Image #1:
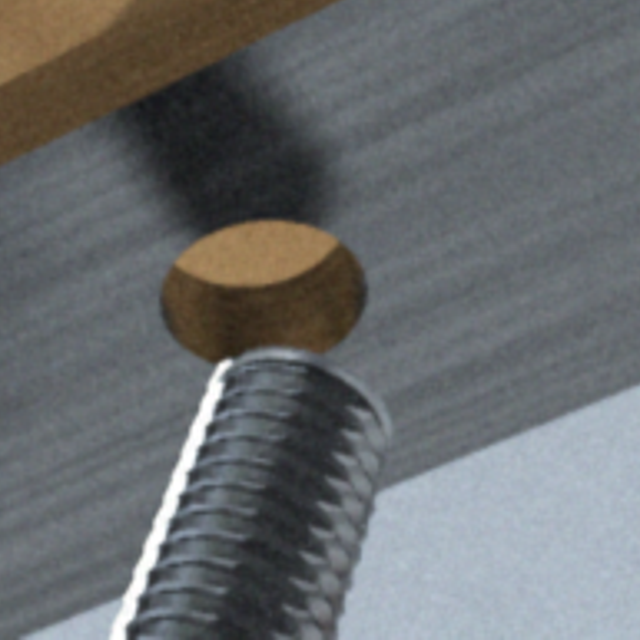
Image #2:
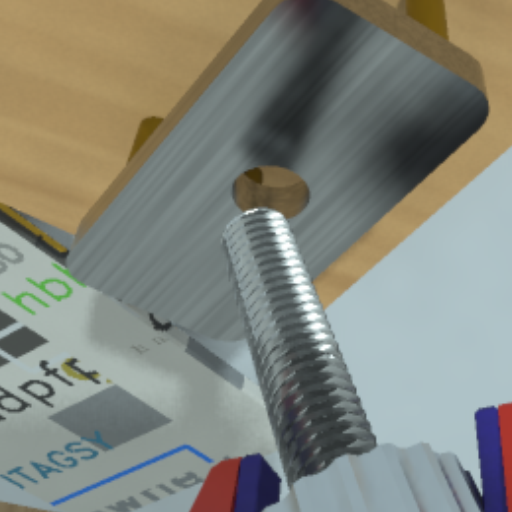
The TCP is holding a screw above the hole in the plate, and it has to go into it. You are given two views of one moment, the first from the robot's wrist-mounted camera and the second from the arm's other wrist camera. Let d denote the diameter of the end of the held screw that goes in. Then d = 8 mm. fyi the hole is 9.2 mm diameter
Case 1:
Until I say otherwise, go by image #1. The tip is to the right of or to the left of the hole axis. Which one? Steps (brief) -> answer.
Tip at [303, 411], hole at [263, 298]
Gap along the axis ≈ 6.2 mm
Pushed straight in, it lands at [285, 305]
Its miss has a component of 20.0 px to the right
Scale that way ≈ 22.69 px/mm
Offset = 20.0 / 22.69 = 0.9 mm
So: Right
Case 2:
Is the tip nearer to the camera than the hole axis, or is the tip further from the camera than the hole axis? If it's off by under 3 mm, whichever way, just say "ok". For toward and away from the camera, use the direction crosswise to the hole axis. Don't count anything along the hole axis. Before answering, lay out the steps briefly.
Image #1: tip at [303, 411], hole at [263, 298]
Image #2: tip at [255, 235], hole at [270, 194]
Let g be the gap along the axis, d the offset away from image #1's camera, and s the offset to the right in image #1
s ≈ 0.9 mm
In image #1 it looks 4.9 mm out along the axis: 0.71 g + 0.7 d = 4.9
In image #2 it looks 4.6 mm out along the axis: 0.74 g - 0.52 d + 0.44 s = 4.6
Solving: g = 6.2 mm, d = 0.7 mm
So: ok
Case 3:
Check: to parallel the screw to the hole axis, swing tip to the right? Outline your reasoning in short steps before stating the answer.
Tip at [303, 411]
10 mm back along its center line: [238, 598]
If it were straight, that would be at [336, 610]
The difference has a component of 95.6 px to the left
At about 26.2 px/mm, that's 95.6 / 26.2 = 3.6 mm
Its rear end leans asin(3.6 / 10) = 21° that way, so its tip points to the right
So: No
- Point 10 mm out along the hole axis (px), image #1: [291, 475]
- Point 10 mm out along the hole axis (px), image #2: [261, 264]
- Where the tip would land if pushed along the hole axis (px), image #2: [261, 193]
